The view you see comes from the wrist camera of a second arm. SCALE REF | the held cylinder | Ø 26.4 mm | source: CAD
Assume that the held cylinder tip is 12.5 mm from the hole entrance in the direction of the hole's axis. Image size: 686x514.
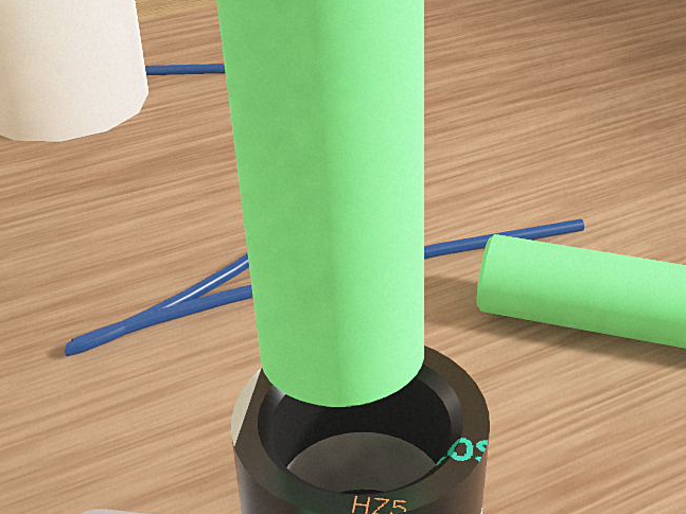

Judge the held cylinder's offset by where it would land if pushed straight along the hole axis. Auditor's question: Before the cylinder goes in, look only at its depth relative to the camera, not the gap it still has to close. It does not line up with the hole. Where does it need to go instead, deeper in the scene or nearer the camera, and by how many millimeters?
Nearer the camera, 0.7 mm
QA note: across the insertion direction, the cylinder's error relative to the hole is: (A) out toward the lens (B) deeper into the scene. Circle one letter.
B
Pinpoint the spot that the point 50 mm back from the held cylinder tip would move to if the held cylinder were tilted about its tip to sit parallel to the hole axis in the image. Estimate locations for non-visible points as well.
(334, 72)
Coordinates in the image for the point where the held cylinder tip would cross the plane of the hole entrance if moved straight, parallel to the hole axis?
(344, 414)
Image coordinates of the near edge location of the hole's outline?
(362, 485)
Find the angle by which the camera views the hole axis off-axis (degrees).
45°
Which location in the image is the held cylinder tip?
(343, 359)
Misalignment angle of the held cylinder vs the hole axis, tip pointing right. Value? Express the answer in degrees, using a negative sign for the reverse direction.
+1
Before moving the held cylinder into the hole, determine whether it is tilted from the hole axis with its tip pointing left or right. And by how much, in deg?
Right, 1°
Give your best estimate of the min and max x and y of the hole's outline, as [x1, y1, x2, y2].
[269, 356, 451, 485]
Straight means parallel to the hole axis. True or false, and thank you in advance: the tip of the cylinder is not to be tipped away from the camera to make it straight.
False
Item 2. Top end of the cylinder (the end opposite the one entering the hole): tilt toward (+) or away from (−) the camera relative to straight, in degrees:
-3°
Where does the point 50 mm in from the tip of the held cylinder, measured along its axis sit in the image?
(325, 65)
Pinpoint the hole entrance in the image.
(360, 416)
